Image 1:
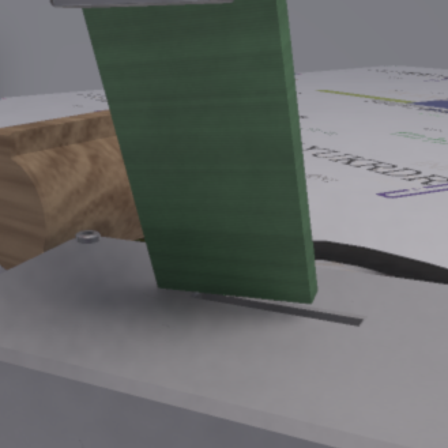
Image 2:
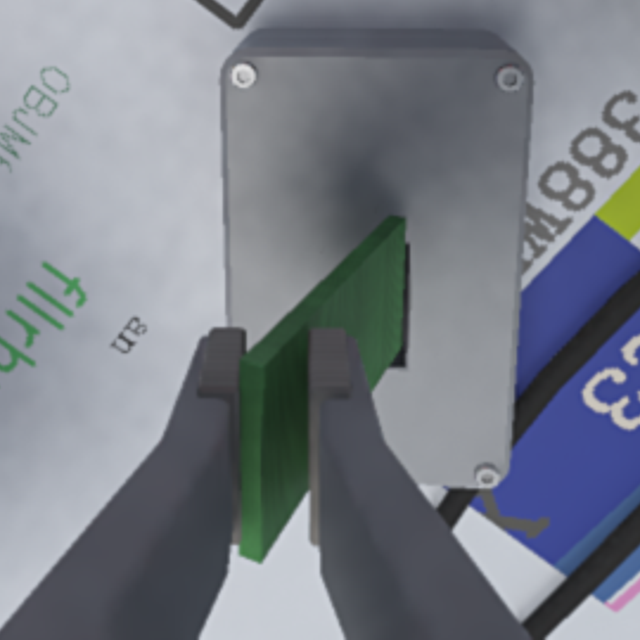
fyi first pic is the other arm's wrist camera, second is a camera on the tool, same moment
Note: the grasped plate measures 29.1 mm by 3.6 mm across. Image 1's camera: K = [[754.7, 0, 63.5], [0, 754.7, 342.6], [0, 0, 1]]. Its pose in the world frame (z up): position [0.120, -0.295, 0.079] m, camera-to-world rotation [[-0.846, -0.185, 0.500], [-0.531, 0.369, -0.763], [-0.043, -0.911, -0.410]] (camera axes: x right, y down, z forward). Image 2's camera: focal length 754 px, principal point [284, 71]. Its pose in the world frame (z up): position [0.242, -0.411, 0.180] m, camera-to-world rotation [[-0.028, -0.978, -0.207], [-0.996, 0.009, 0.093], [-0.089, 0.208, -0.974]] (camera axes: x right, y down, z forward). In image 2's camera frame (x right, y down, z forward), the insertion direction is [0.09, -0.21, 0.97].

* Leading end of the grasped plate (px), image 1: [234, 290]
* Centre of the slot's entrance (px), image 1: [274, 306]
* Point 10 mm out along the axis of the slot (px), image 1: [278, 252]
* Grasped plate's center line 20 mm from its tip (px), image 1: [215, 195]
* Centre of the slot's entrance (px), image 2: [398, 307]
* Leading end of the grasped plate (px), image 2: [395, 281]
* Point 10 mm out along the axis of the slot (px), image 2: [401, 332]
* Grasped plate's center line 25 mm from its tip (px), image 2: [355, 331]
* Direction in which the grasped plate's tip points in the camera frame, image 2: [0.43, -0.12, 0.90]
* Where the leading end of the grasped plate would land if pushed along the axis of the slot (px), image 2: [395, 276]
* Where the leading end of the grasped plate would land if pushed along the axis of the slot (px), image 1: [233, 301]
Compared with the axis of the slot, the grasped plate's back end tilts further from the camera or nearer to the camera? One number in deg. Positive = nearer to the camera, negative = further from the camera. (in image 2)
+7
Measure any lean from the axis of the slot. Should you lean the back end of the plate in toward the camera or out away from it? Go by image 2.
away
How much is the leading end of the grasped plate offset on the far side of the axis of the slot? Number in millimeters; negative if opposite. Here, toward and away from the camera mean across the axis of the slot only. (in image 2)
-7
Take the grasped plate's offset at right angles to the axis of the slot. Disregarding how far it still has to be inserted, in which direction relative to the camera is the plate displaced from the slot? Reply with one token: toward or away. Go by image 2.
toward
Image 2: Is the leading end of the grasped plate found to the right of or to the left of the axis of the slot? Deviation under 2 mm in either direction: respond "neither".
neither
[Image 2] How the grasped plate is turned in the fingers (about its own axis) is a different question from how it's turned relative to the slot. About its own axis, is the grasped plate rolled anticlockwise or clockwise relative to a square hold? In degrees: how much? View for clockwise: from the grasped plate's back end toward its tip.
1° clockwise
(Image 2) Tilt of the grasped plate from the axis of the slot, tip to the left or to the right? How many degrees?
20° right
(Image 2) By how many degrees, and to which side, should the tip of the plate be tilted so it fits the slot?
20° to the left
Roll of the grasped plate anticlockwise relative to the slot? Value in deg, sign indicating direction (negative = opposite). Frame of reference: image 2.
0
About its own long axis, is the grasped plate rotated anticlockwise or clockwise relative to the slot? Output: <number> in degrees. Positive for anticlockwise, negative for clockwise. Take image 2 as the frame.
0
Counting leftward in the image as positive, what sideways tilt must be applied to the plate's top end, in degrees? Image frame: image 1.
-10°
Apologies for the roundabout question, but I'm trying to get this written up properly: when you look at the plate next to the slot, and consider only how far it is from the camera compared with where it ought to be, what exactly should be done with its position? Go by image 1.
Move it closer to the camera
